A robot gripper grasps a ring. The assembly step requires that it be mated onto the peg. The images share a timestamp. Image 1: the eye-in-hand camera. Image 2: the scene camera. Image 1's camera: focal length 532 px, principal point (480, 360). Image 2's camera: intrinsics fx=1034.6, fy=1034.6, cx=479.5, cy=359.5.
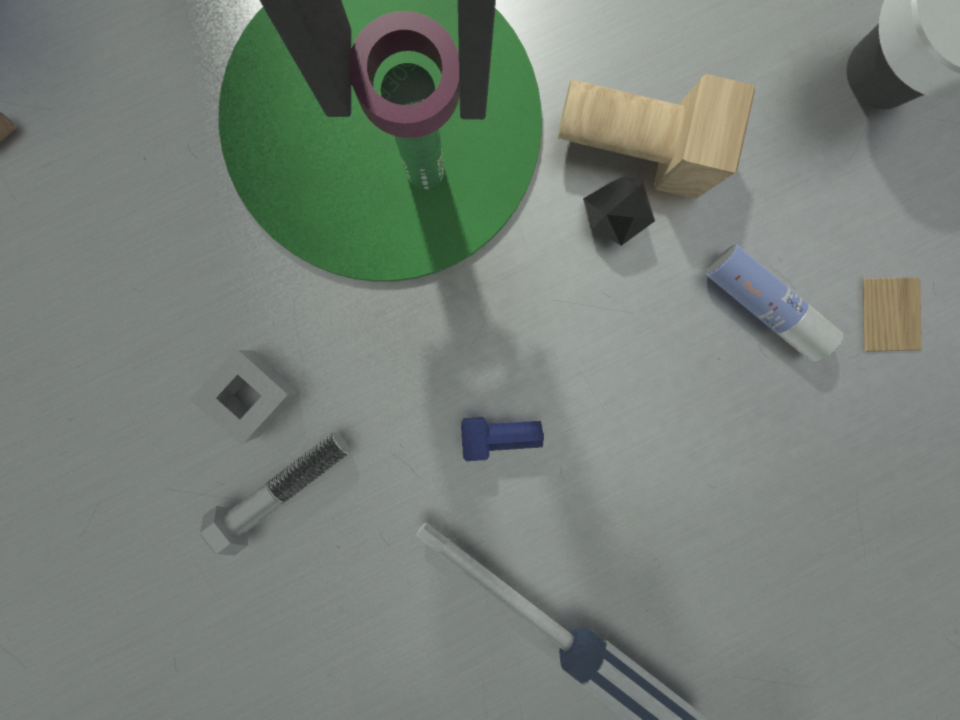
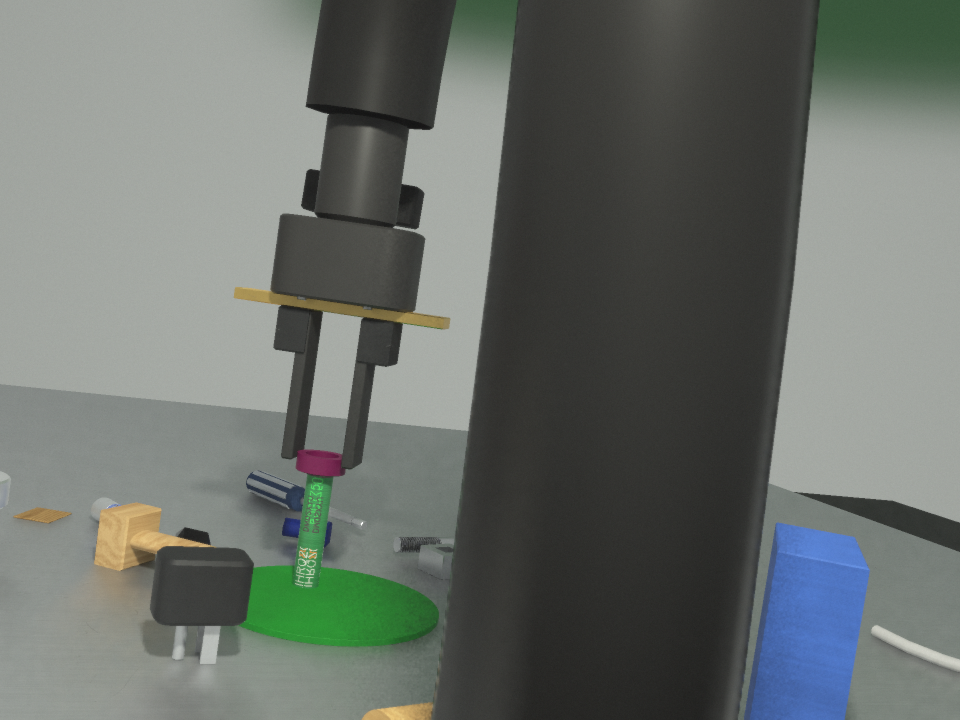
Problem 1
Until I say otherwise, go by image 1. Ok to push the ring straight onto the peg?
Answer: Yes. It's lined up and straight, so guide it straight on.
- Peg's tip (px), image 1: (408, 90)
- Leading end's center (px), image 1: (408, 86)
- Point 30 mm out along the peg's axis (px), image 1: (391, 14)
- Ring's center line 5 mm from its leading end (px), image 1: (406, 75)
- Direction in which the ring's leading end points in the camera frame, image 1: [-0.03, -0.01, 1.00]
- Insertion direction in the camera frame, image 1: [-0.03, -0.01, 1.00]
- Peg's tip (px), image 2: (320, 475)
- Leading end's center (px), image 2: (320, 471)
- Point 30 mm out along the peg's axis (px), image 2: (328, 418)
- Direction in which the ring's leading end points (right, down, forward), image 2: [-0.14, 0.99, 0.06]
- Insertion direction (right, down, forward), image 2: [-0.14, 0.99, 0.06]
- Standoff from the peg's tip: 2.0 mm
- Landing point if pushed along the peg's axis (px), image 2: (319, 474)
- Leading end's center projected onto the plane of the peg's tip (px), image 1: (409, 90)
